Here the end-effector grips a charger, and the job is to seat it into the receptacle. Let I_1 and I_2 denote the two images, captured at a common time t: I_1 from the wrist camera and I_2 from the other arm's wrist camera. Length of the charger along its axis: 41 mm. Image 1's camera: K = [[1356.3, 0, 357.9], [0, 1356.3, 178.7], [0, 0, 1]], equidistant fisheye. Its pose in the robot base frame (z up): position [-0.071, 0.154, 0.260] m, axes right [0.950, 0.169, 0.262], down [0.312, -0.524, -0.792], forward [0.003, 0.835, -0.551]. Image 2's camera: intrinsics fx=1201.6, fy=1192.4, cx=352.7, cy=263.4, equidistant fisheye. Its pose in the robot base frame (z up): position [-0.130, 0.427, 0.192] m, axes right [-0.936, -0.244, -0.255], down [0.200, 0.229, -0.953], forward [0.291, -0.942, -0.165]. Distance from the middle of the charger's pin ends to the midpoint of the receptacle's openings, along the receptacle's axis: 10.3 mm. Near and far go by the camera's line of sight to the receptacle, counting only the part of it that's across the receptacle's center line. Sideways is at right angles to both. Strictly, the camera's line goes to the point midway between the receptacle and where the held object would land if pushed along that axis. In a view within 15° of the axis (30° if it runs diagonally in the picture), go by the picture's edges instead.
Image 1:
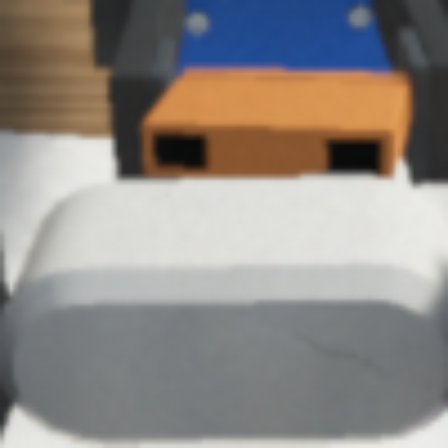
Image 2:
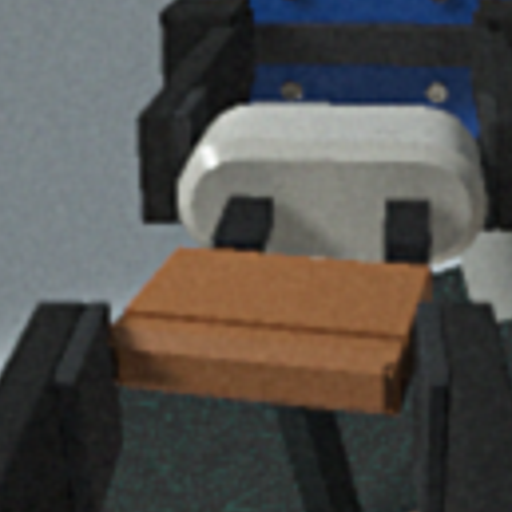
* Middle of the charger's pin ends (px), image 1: (250, 188)
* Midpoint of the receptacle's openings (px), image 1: (266, 154)
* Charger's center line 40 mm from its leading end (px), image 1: (229, 368)
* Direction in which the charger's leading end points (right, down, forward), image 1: [-0.03, -0.40, 0.92]
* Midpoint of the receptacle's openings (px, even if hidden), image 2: (301, 284)
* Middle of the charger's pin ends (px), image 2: (320, 254)
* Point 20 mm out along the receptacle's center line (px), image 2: (336, 224)
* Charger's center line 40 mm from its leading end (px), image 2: (339, 161)
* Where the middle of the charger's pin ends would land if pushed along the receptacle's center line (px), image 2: (301, 286)
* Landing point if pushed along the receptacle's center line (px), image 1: (266, 156)

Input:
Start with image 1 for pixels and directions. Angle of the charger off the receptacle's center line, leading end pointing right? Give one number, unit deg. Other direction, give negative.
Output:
-8

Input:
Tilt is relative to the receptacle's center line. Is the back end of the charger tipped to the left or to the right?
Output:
right
